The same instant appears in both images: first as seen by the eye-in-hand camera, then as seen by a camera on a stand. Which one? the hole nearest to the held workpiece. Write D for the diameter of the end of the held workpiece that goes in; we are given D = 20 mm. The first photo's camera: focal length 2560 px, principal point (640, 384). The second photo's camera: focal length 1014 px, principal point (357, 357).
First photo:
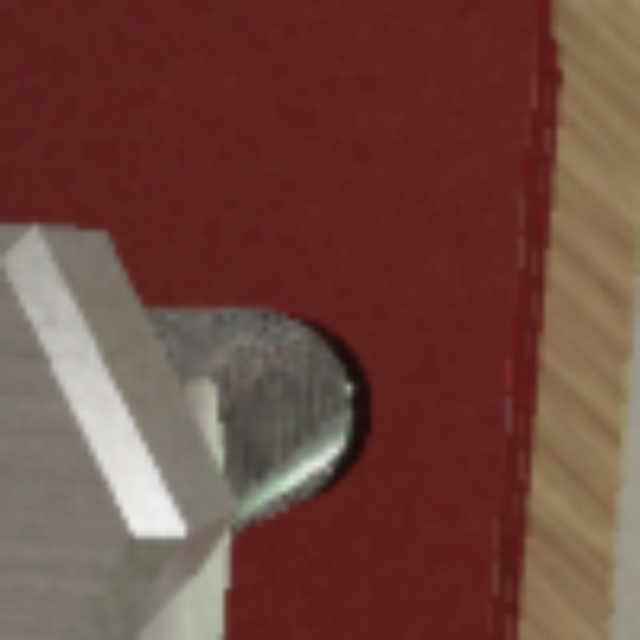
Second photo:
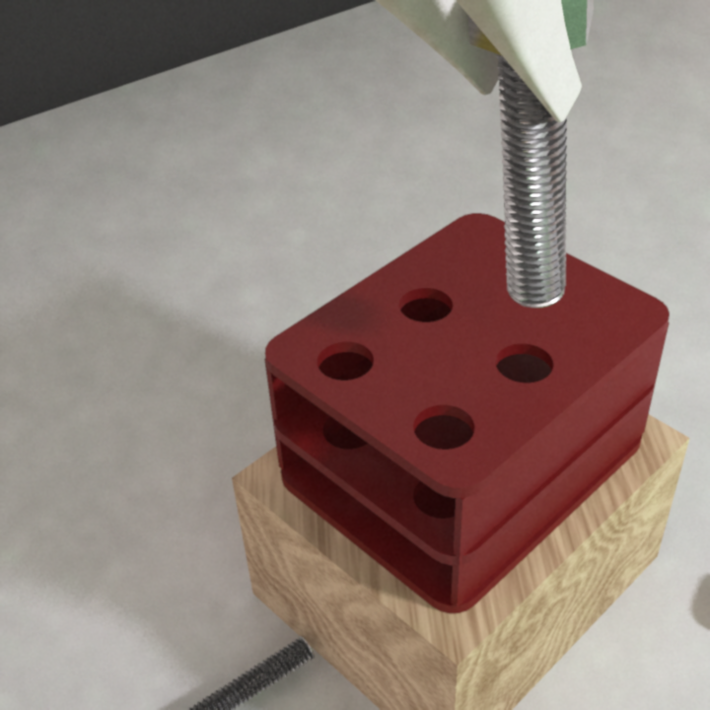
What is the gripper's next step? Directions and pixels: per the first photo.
Swing the held workpiece's back end 2.2 degrees right and 6.4 degrees up in the image, pivoting on its leading end. Shift the held workpiece 3 mm left and 3 mm up in the image. Then slide it straight in.
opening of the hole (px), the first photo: (276, 409)
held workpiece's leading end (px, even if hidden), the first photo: (253, 410)
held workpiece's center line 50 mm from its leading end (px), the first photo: (130, 439)
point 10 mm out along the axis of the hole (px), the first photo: (263, 403)
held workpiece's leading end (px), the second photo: (536, 289)
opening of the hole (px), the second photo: (524, 362)
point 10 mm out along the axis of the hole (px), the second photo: (526, 342)
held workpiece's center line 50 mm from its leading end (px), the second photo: (534, 170)
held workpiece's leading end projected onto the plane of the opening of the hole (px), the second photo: (527, 370)
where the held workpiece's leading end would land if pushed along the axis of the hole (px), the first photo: (305, 432)
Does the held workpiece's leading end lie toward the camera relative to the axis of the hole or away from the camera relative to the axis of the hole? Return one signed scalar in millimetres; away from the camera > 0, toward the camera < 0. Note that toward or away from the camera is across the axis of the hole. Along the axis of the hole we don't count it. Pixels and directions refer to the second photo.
-4
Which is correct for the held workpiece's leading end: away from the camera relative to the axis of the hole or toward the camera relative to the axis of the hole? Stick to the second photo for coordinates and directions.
toward
